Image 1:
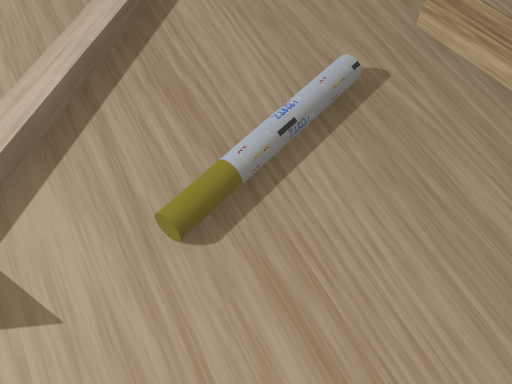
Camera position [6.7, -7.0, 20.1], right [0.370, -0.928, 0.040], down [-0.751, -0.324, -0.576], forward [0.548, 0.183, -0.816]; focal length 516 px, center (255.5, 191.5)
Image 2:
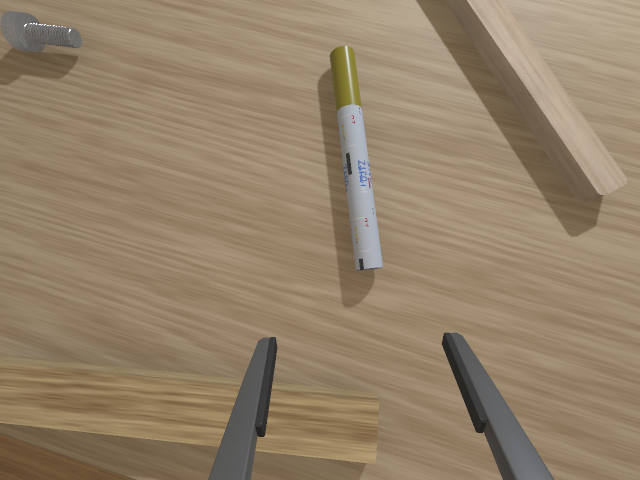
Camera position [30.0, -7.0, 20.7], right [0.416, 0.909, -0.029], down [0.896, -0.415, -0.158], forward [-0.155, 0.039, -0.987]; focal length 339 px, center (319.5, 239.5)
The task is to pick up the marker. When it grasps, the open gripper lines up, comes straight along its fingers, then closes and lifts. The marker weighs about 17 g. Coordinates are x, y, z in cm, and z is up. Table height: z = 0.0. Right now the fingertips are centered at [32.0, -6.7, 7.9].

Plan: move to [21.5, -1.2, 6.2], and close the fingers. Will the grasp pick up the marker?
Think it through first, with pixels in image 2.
Open fingertips: [302, 77] and [430, 72]
Their height above the table: 6.2 cm
Way in: clear.
Between the pads: nothing. They close 5.7 cm short of it.
Answer: No.

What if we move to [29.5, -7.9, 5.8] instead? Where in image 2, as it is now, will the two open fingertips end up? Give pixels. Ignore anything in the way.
[237, 293] and [374, 289]

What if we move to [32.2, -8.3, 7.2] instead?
[244, 362] and [401, 358]

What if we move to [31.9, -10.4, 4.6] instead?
[215, 364] and [346, 361]

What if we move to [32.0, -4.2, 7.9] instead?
[340, 312] and [505, 307]

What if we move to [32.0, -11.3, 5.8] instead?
[186, 380] and [328, 377]

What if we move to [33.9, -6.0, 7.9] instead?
[318, 384] and [487, 380]

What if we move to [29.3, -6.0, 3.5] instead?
[282, 273] and [401, 269]
